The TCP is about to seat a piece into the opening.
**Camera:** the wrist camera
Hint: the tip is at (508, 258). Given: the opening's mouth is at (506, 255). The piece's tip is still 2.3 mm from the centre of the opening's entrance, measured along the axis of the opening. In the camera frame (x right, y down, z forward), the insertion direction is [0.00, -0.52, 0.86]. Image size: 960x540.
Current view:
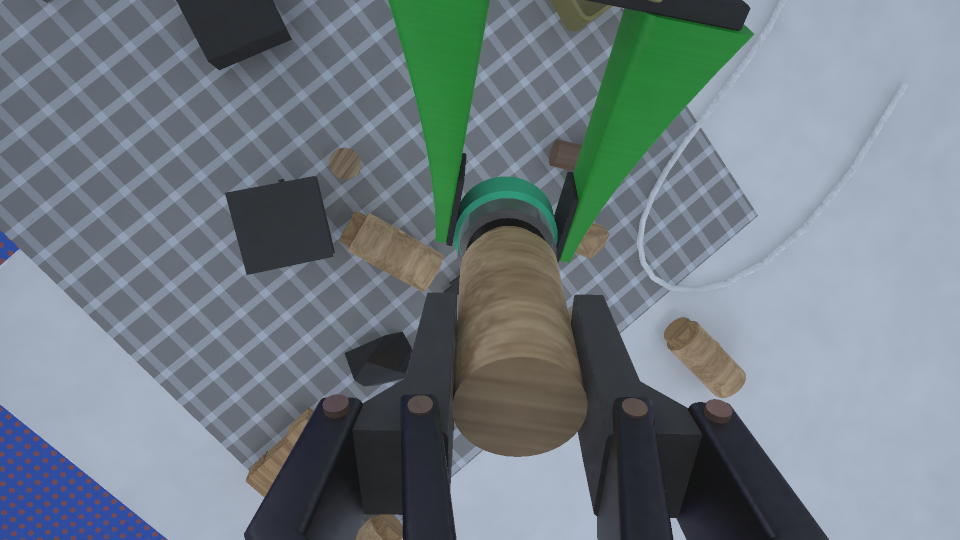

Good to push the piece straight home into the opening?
Yes. It's lined up and straight, so slide it straight in.
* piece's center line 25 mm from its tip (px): (511, 305)
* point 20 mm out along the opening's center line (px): (509, 291)
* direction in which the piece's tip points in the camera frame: [0.00, -0.52, 0.86]
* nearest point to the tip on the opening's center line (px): (507, 259)
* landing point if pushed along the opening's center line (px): (507, 254)
